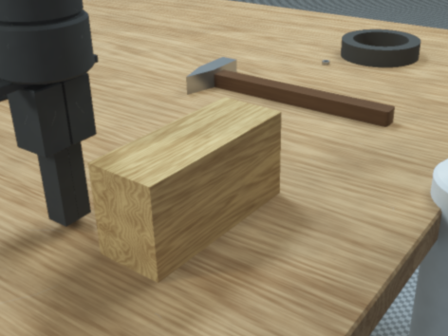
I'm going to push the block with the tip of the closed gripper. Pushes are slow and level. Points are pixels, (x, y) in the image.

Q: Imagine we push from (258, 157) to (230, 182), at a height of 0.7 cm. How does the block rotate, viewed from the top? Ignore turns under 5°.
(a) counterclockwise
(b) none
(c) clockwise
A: b
